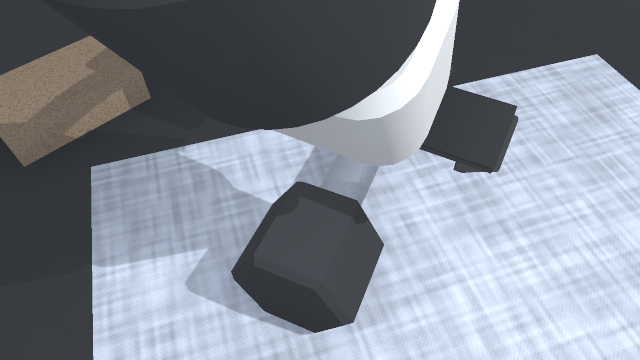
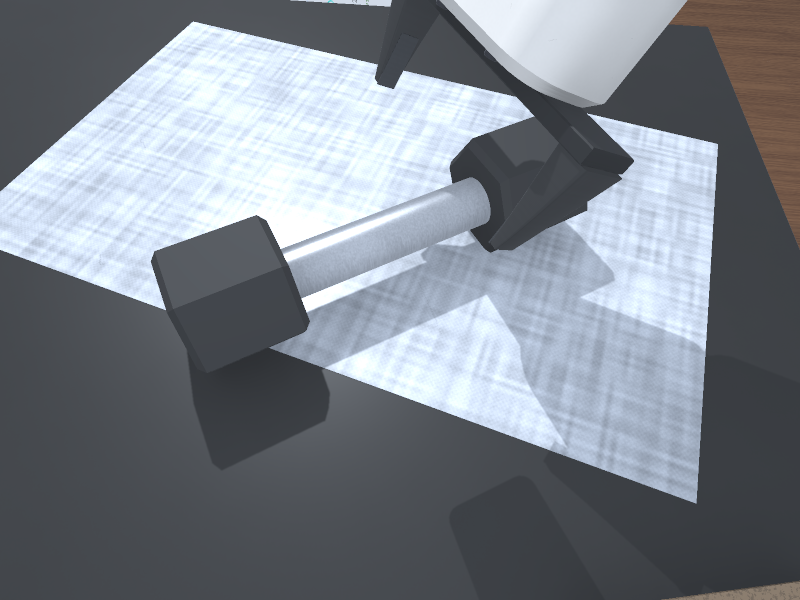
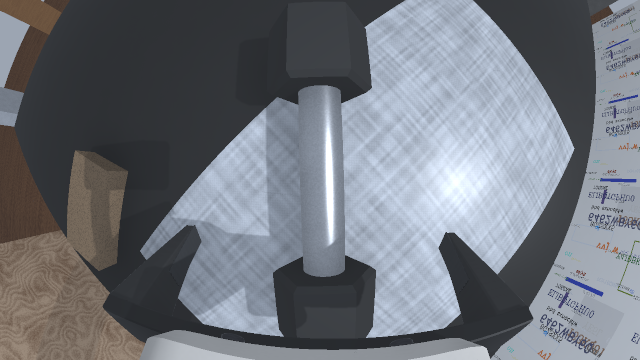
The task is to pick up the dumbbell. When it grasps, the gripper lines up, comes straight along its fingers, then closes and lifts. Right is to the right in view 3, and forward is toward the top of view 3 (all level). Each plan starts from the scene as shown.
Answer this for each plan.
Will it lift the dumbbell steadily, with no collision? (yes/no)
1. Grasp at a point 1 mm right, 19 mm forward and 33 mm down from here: no
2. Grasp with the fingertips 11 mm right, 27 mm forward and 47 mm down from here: yes
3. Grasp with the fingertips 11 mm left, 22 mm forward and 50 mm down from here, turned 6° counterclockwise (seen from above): yes
